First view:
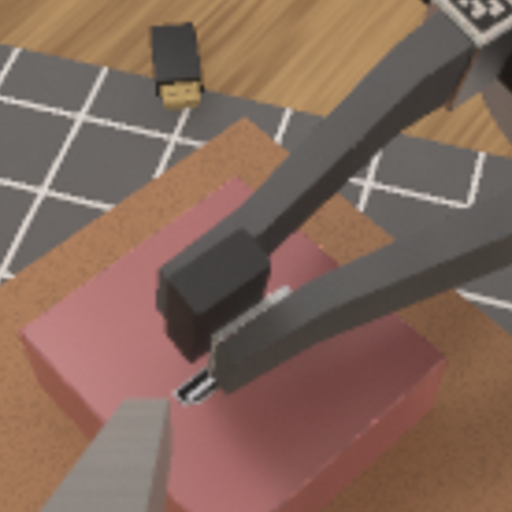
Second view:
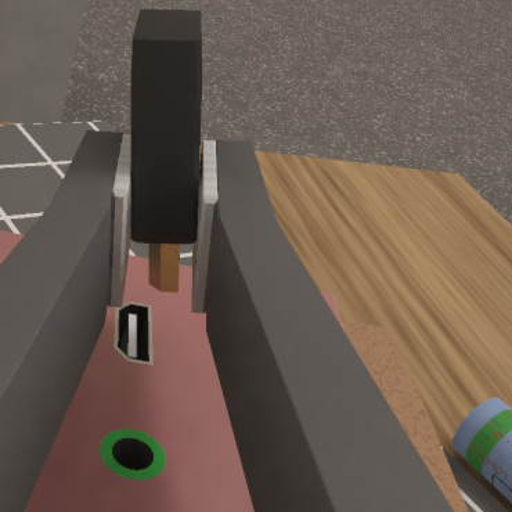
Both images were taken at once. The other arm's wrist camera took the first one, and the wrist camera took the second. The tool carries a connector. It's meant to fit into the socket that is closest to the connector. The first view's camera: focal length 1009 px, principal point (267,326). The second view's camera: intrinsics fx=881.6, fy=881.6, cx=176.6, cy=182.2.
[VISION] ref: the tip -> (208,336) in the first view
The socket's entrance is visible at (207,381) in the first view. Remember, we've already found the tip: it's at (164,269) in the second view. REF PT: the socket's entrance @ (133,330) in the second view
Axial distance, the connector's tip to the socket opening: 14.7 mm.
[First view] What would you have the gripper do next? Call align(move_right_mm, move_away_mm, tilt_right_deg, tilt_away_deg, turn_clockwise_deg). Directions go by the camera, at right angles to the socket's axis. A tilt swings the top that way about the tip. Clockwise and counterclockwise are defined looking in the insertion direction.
align(-1.2, -3.0, -5, 13, -4)
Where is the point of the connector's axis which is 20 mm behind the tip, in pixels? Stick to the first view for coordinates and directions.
(214,305)
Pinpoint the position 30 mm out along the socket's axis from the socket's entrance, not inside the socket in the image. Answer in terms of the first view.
(200,311)
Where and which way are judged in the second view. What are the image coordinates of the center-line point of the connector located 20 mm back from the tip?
(166,149)
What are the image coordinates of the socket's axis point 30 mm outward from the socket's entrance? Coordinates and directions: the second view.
(177,173)
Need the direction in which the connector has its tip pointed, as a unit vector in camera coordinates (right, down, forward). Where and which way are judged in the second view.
[-0.02, 0.91, 0.41]
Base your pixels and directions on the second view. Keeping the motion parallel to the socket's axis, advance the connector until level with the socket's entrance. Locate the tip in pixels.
(143,343)
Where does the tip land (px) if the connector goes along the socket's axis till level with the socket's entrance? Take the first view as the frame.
(211,369)
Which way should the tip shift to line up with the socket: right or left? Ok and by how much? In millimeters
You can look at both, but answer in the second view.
2.1 mm left
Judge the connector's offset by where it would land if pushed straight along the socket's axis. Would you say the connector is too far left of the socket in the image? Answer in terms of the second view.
No
